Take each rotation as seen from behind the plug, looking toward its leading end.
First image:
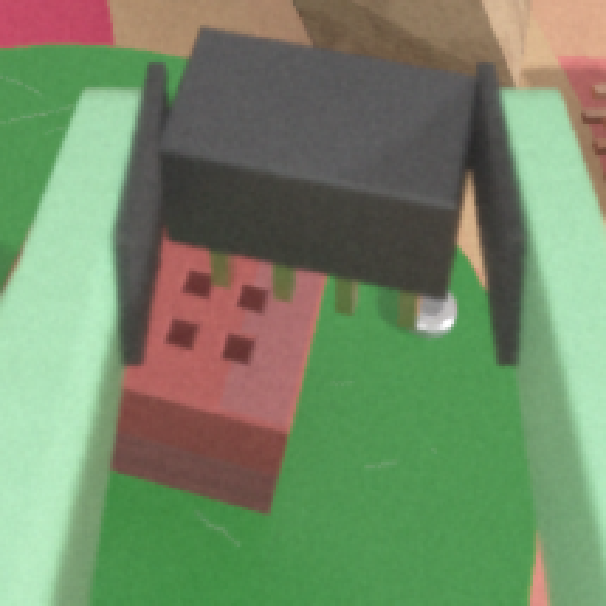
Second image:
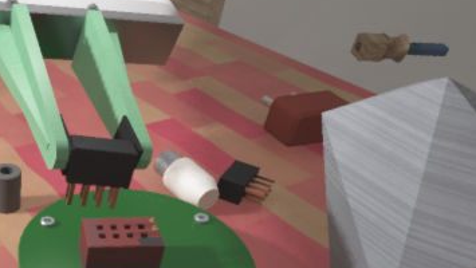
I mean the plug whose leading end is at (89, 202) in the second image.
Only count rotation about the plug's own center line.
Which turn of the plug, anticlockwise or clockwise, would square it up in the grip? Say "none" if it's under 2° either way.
Anticlockwise
